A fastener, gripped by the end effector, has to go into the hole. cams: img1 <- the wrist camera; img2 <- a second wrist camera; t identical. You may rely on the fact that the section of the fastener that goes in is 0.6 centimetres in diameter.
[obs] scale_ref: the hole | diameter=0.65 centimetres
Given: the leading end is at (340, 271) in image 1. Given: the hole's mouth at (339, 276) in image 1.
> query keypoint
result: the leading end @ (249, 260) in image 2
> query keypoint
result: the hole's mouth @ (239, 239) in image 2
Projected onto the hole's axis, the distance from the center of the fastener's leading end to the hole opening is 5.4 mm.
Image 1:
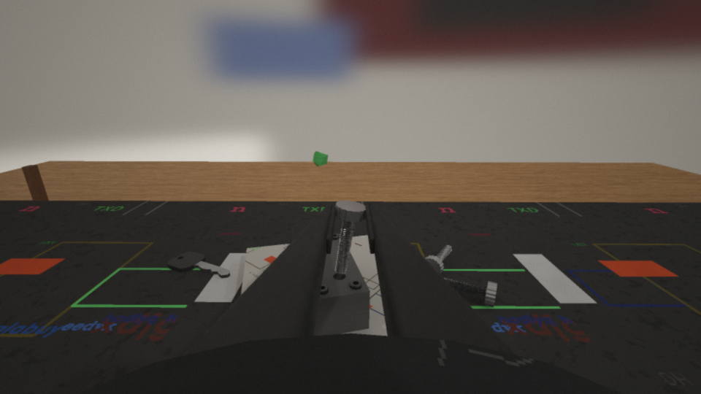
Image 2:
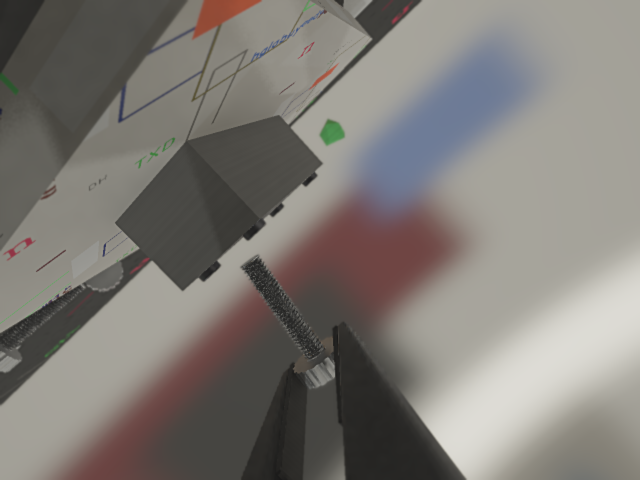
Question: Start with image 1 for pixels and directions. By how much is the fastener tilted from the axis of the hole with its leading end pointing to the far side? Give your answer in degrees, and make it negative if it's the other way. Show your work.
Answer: Leading end at (340, 271)
30 mm back along its center line: (349, 214)
If it were straight, that would be at (340, 214)
The difference has a component of 0.3 px to the far side
At about 0.83 px/mm, that's 0.3 / 0.83 = 0.4 mm
Its back end leans asin(0.4 / 30) = 1° that way, so its leading end points to the near side
Answer: -1
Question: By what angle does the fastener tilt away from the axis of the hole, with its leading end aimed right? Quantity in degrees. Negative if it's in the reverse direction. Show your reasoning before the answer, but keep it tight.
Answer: Leading end at (340, 271)
30 mm back along its center line: (349, 214)
If it were straight, that would be at (340, 214)
The difference has a component of 9.8 px right
At about 2.17 px/mm, that's 9.8 / 2.17 = 4.5 mm
Its back end leans asin(4.5 / 30) = 9° that way, so its leading end points left
Answer: -9
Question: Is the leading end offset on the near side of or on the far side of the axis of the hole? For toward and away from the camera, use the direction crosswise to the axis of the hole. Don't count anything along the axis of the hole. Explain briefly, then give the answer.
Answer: Image 1: leading end at (340, 271), hole at (339, 276)
Image 2: leading end at (249, 260), hole at (239, 239)
Let g be the gap along the axis, d the offset away from image 1's camera, and s the offset to the right in image 1
s ≈ 0.6 mm
In image 1 it looks 2.5 mm out along the axis: 0.84 g + 0.55 d = 2.5
In image 2 it looks 5.3 mm out along the axis: 1.0 g + 0.01 d = 5.3
Solving: g = 5.3 mm, d = -3.6 mm
Answer: near side
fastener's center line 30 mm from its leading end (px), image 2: (317, 355)
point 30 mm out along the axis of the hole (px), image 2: (319, 324)
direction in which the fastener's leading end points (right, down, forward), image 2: [-0.56, -0.82, -0.14]
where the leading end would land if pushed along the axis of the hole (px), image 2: (233, 244)
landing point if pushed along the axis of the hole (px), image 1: (340, 280)
